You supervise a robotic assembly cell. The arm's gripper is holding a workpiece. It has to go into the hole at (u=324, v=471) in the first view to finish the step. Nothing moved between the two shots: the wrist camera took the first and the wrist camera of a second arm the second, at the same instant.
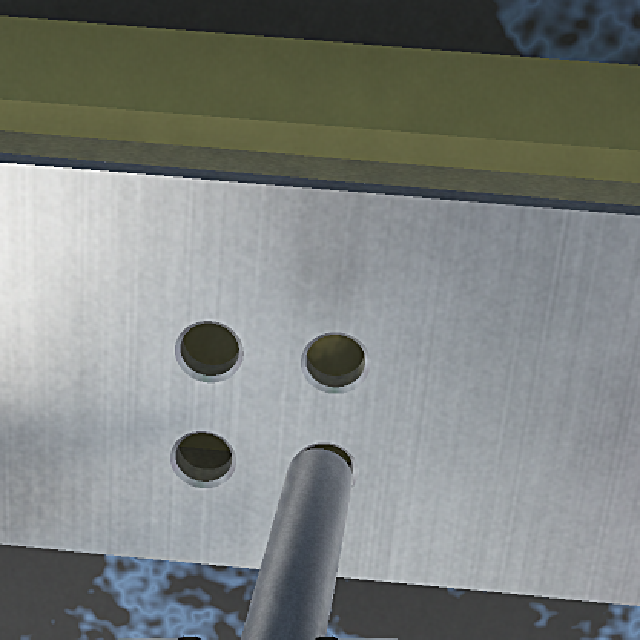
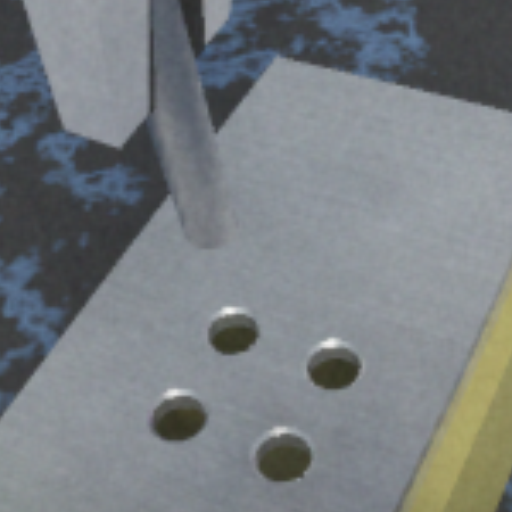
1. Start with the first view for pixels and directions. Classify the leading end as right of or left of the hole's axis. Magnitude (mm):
0.5 mm left
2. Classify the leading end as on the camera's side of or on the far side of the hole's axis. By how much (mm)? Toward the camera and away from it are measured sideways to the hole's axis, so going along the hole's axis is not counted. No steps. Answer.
13.4 mm to the camera's side
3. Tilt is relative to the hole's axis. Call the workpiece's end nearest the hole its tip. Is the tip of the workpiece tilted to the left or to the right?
The tip is tilted to the right.
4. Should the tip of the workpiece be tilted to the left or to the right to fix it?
The tip should be tilted to the left.
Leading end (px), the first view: (320, 477)
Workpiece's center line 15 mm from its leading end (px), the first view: (297, 578)
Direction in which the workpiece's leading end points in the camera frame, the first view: [0.18, -0.35, 0.92]
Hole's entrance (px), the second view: (333, 364)
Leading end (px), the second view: (211, 227)
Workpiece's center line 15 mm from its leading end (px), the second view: (184, 139)
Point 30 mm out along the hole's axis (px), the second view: (316, 195)
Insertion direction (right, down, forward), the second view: [0.06, 0.74, 0.67]
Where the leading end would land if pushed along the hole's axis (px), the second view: (234, 340)
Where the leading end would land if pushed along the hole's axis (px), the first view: (322, 370)
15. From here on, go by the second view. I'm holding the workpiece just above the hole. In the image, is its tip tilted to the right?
Yes
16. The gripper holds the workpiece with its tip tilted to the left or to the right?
The tip is tilted to the right.
